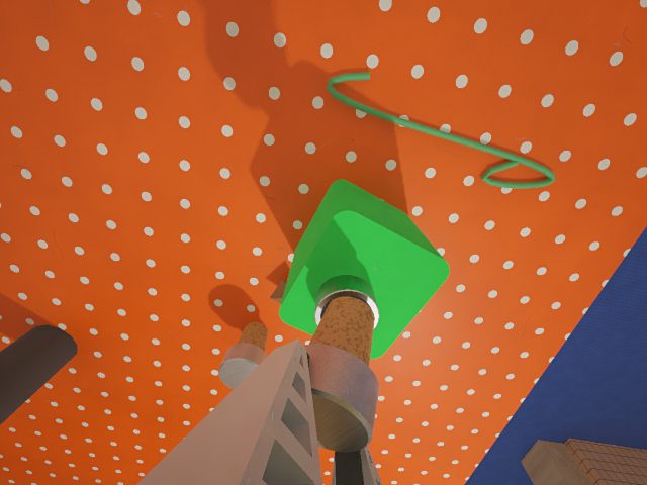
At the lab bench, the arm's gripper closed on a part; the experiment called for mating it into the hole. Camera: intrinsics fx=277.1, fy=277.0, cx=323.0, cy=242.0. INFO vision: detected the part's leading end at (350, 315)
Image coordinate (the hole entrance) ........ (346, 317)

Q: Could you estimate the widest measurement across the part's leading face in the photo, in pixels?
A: 49
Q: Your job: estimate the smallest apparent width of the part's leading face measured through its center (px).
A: 33
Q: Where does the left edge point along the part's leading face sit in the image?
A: (327, 311)
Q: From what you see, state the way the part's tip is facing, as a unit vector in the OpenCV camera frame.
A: [0.30, -0.51, 0.81]
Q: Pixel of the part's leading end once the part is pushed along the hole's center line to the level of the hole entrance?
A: (349, 308)
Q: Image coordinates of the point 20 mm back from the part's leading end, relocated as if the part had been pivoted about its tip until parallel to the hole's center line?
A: (354, 350)
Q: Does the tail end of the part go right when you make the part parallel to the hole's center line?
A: Yes
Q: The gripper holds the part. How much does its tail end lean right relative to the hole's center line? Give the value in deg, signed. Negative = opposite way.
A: -17
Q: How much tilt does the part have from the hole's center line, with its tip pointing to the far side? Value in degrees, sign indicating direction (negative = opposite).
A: -7
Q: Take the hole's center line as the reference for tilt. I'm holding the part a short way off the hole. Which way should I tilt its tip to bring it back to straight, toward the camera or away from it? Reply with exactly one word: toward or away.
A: away
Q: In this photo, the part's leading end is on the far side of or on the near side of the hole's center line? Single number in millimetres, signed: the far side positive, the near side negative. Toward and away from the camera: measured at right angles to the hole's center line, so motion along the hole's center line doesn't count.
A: -4.8
